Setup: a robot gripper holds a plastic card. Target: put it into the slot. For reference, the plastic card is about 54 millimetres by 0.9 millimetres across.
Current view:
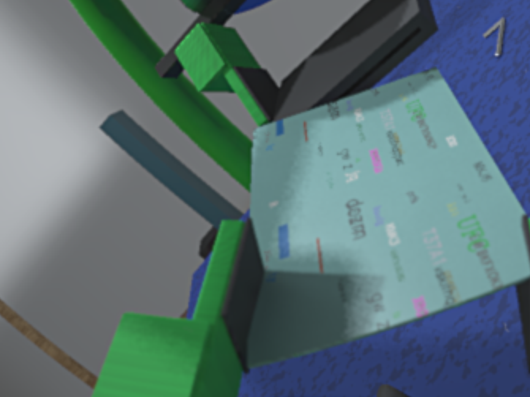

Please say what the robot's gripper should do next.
Swing the plastic card's tail end 6° left and 5° away from the camera, pivoting on its tip. Roll it 27° counterclockwise, as seen from its tail end. Move the plastic card 1.4 mm right. Then push it straight in.

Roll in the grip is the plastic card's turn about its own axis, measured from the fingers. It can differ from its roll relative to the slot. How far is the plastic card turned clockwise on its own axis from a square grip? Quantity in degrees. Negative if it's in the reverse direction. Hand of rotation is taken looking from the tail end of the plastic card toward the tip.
-15
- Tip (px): [344, 99]
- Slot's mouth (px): [349, 90]
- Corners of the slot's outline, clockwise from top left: [286, 142], [416, 28], [420, 32], [289, 145]
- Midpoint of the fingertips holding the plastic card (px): [387, 252]
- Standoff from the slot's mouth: 5.0 mm
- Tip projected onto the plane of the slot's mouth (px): [344, 90]
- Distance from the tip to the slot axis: 1.4 mm
